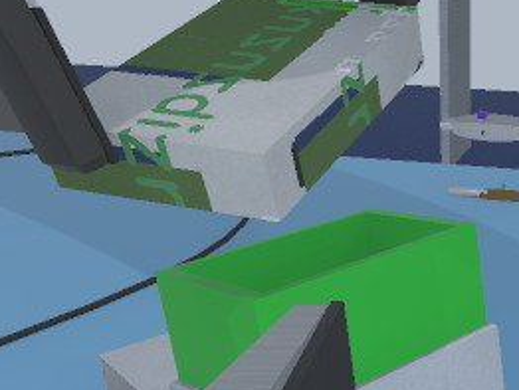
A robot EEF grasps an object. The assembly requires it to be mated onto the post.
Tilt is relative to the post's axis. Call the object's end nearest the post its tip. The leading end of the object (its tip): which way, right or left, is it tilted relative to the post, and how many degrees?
Right, 2.6°

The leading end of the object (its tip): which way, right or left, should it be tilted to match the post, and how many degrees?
Left, 2.6°

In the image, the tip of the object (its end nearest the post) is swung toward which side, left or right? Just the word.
right

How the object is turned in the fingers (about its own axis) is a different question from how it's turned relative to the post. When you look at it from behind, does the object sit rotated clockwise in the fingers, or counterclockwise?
counterclockwise

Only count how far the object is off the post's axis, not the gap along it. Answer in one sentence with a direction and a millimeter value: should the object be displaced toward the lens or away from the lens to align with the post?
It should be displaced 6.3 mm away from the lens.

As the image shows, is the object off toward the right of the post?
No

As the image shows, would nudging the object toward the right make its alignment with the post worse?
No

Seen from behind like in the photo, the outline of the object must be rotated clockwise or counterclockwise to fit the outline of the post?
clockwise

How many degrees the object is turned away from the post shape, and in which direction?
23.5° counterclockwise

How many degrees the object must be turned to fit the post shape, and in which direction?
23.5° clockwise

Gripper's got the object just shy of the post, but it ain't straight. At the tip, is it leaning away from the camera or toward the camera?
Away

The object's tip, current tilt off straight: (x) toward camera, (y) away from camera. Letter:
y
